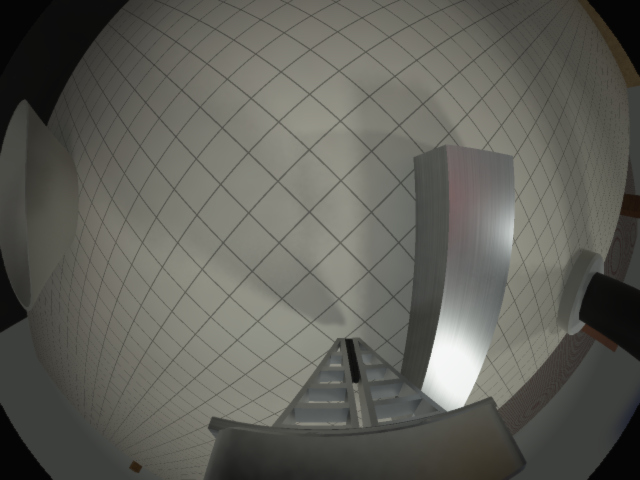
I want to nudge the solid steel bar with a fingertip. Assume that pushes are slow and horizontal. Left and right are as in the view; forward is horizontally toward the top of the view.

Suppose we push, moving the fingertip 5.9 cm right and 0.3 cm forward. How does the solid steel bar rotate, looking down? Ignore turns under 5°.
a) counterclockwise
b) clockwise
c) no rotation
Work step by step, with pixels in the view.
The push goes from (348, 340) to (447, 325).
In the view, it goes mostly right.
The center of mass is at (449, 334). Projected to the push's height, it's at (442, 326).
The push's line passes through the center of mass.
Pushing right, through the center of mass, slides it with almost no turn.
Answer: c

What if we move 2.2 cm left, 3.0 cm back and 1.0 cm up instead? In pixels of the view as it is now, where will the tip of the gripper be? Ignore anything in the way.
(307, 391)

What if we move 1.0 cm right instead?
(367, 339)

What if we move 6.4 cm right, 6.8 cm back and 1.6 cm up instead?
(433, 416)

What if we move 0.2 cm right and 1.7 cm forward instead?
(354, 312)

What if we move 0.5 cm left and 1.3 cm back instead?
(338, 358)
